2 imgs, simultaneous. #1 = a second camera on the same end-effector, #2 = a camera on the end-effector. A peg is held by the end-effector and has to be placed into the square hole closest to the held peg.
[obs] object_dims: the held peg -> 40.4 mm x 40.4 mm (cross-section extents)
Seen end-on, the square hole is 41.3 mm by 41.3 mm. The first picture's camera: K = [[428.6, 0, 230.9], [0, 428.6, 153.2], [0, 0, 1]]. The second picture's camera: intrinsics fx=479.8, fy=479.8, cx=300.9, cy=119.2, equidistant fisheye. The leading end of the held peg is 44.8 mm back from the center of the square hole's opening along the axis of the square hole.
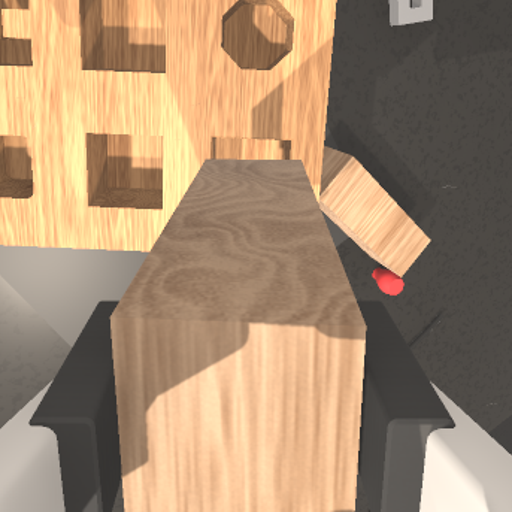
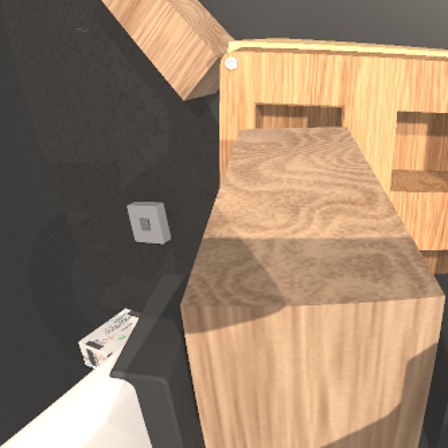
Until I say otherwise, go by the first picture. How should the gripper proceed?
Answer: Swing the peg's back end 3 degrees to the right, pivoting on its tip. Twist it 3 degrees clockwise, as seen from its back end. Then slide it straight in.
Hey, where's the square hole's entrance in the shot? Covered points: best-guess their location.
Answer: (250, 177)
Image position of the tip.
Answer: (253, 205)
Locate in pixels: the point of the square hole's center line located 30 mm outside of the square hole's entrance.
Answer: (252, 194)
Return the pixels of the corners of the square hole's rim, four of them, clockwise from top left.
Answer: (212, 137), (291, 140), (286, 215), (210, 212)
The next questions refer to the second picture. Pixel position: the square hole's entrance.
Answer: (297, 148)
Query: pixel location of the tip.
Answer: (294, 178)
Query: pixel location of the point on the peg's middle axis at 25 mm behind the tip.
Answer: (296, 202)
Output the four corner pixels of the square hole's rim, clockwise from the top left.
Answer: (255, 104), (342, 107), (337, 190), (253, 186)
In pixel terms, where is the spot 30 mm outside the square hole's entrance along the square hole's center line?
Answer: (295, 167)
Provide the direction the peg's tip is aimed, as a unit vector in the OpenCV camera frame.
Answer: [-0.04, -0.21, 0.98]
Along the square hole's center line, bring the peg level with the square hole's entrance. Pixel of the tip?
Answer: (297, 148)
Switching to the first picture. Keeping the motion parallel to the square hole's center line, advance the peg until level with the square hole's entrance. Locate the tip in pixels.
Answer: (250, 177)
